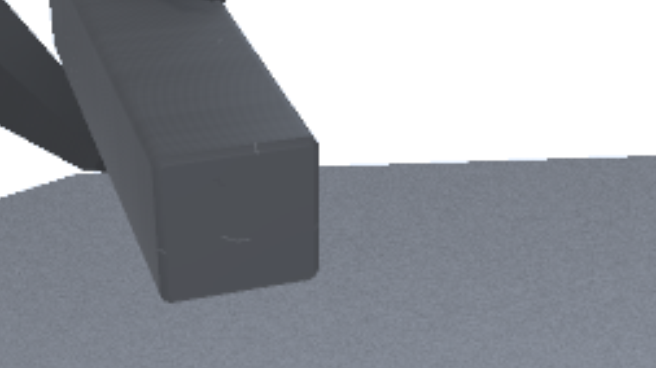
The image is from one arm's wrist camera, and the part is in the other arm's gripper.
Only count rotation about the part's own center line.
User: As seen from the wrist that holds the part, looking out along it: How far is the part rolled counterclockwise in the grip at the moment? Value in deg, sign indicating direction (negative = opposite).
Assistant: -29
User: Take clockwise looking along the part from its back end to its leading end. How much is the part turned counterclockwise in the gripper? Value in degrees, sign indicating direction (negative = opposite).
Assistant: -29
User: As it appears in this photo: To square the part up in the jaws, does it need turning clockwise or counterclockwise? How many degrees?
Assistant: Clockwise, 29 degrees
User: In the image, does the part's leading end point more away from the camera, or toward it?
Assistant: Toward
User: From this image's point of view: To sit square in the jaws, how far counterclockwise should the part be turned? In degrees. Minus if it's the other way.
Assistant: -29
